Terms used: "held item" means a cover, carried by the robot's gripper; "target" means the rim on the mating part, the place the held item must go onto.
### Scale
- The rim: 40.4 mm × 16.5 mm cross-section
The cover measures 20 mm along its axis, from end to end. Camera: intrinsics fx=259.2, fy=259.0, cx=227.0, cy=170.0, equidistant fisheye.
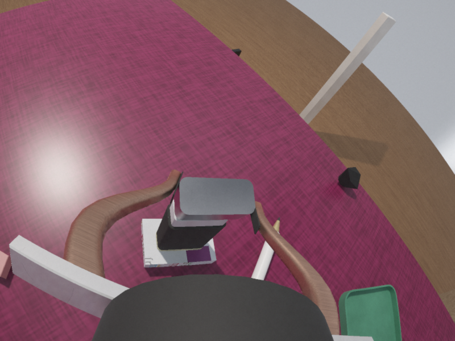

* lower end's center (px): (209, 203)
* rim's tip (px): (202, 209)
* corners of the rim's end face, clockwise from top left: (172, 198), (226, 198), (230, 219), (174, 221)
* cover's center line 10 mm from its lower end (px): (213, 199)
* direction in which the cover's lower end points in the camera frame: [-0.35, 0.33, 0.88]
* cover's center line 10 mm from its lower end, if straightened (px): (214, 196)
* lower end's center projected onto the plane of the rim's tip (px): (202, 212)
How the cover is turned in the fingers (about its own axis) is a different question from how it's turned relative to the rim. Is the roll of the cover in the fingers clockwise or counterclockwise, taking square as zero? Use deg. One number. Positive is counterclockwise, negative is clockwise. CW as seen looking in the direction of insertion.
21
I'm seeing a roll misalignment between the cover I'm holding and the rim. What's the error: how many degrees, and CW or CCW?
2° CW
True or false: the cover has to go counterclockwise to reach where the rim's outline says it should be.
True.
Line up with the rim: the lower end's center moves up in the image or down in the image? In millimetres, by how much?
2.0 mm up
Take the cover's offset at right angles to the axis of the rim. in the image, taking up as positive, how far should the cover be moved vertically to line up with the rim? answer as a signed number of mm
+2.0 mm
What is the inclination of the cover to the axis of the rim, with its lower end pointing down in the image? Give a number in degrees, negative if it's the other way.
-12
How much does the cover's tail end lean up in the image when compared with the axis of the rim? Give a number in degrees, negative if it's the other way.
-12
